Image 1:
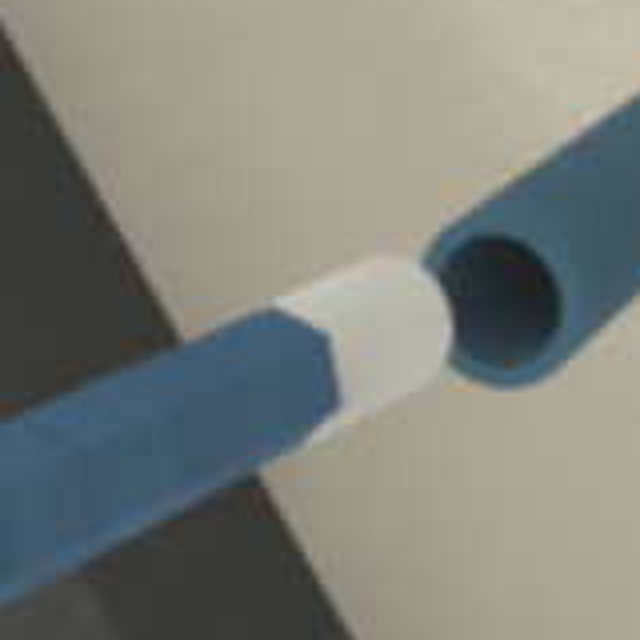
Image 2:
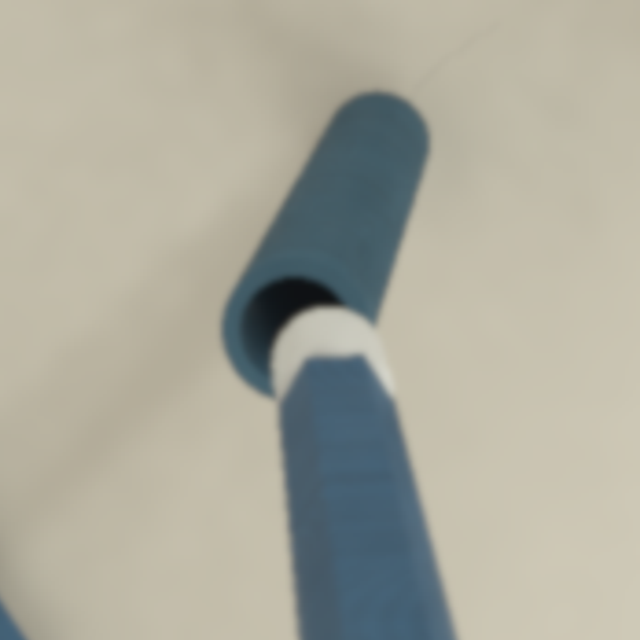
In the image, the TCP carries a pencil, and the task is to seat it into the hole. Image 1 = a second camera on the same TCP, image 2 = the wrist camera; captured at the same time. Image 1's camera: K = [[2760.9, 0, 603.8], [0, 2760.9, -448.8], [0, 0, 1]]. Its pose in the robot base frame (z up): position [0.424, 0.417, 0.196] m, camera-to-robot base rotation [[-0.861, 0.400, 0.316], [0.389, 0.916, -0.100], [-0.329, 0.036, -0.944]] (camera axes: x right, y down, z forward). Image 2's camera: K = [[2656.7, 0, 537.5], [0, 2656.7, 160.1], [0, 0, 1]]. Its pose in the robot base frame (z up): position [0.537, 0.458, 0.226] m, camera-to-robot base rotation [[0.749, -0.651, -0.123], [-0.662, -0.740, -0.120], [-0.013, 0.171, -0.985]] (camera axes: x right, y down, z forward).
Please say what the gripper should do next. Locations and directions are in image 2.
Tilt the pencil's back end 7.6° left, pivoting on its leading end. Shift the pencil 2.9 mm left. Then guide it straight in.
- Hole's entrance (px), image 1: (498, 300)
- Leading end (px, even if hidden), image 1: (403, 317)
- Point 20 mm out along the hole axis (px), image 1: (351, 418)
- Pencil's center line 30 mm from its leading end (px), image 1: (59, 485)
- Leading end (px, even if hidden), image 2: (328, 359)
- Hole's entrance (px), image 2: (295, 331)
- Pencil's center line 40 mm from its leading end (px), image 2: (361, 549)
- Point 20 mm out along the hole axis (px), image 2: (261, 409)
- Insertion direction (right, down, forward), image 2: [0.01, -0.17, 0.99]
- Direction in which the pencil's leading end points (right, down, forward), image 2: [-0.12, -0.16, 0.98]
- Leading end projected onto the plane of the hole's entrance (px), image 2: (338, 332)
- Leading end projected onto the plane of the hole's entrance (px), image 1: (454, 279)

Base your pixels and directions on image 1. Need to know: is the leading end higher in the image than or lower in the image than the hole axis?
Higher

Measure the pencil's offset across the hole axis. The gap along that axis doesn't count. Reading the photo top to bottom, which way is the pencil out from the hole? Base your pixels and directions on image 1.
Toward the top
